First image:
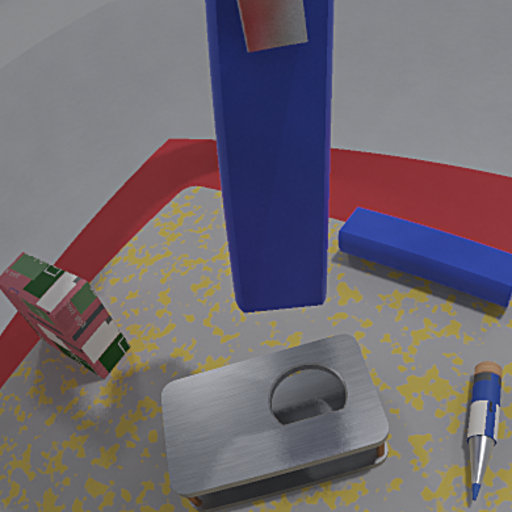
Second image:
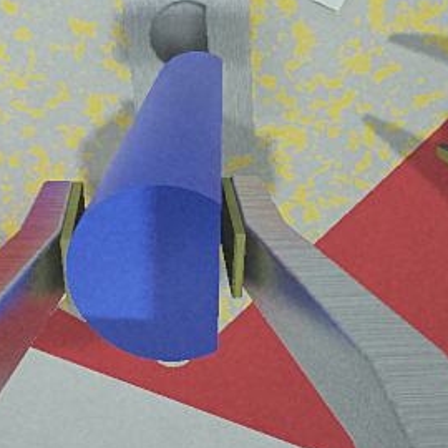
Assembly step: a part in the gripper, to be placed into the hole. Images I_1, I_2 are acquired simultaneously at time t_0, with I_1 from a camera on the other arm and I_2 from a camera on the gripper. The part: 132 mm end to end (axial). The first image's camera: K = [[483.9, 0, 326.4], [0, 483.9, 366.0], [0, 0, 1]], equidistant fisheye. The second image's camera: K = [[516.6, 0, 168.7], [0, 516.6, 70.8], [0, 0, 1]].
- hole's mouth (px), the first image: (307, 395)
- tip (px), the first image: (280, 292)
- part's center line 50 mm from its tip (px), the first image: (275, 182)
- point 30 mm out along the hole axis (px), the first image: (299, 366)
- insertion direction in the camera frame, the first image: [0.10, 0.54, 0.83]
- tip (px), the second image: (196, 93)
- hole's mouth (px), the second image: (185, 36)
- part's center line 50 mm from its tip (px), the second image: (189, 132)
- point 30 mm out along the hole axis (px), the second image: (189, 53)
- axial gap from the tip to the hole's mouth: 85 mm
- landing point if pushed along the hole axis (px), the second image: (183, 36)
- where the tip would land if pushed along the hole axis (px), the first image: (306, 394)
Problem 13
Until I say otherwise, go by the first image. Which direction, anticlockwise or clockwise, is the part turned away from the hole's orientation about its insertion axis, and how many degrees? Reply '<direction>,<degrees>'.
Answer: clockwise,5
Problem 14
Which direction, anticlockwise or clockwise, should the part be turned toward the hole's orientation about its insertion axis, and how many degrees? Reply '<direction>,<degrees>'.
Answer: anticlockwise,5
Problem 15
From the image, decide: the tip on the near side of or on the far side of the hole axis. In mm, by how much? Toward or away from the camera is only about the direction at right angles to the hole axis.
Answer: far side, 1 mm
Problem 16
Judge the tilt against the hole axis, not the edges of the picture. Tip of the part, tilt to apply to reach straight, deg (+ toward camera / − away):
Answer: -8°
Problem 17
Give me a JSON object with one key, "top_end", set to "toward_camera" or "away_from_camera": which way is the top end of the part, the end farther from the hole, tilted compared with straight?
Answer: {"top_end": "away_from_camera"}
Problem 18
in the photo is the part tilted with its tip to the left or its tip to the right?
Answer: left
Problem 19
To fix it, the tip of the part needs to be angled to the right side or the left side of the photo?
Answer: It needs to be angled to the right side.
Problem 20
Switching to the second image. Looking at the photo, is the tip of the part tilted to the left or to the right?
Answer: To the right.
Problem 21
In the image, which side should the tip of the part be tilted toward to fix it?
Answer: Left
